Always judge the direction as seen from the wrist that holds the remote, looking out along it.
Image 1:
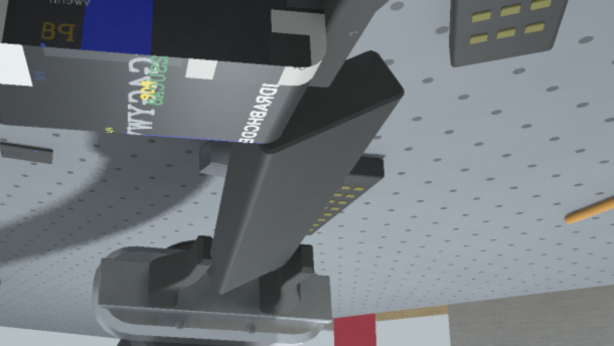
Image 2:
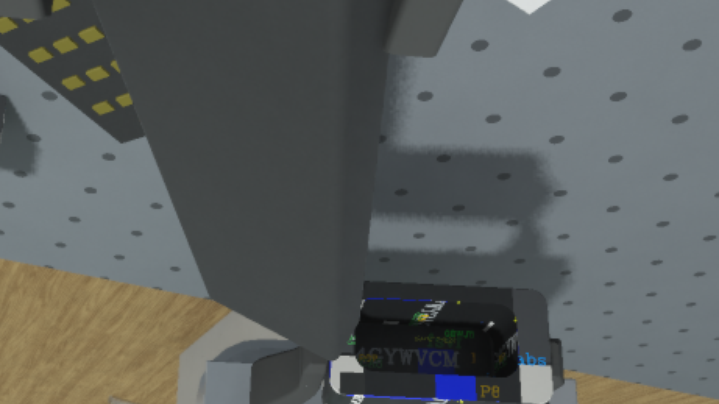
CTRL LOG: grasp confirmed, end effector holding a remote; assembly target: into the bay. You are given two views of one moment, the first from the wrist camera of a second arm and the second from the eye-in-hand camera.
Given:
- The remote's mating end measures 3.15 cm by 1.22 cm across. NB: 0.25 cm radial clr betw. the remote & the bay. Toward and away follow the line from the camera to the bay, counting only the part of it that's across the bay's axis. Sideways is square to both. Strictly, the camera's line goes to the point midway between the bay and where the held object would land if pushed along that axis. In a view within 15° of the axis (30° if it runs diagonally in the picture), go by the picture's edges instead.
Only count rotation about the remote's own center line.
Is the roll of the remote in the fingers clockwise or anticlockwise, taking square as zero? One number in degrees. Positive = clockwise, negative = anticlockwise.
27
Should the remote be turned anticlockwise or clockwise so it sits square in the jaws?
Anticlockwise
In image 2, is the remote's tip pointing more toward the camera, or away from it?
Away
